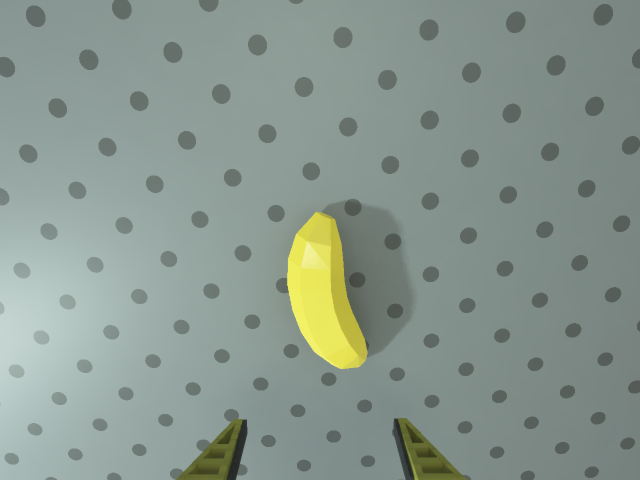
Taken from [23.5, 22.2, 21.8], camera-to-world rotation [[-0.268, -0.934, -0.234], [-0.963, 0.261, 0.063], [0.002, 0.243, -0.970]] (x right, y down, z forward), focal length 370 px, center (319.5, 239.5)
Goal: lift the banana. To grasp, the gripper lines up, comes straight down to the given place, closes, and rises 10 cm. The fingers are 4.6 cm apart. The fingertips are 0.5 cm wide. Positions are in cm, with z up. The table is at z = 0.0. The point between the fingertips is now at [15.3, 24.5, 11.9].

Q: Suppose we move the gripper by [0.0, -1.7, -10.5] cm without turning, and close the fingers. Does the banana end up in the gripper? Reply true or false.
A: false

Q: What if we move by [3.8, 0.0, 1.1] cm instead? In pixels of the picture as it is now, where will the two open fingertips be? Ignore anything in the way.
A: [193, 337] and [369, 336]

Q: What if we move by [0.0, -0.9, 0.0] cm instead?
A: [274, 419] and [421, 418]

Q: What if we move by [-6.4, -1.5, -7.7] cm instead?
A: [335, 412] and [418, 412]

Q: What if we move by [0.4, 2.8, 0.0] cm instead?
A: [159, 436] and [304, 435]

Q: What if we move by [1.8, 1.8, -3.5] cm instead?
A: [207, 335] and [323, 335]

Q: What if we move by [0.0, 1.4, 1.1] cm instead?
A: [193, 465] and [353, 465]

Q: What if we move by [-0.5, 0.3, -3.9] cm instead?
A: [261, 370] and [370, 369]

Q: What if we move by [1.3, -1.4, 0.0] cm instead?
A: [276, 381] and [427, 380]
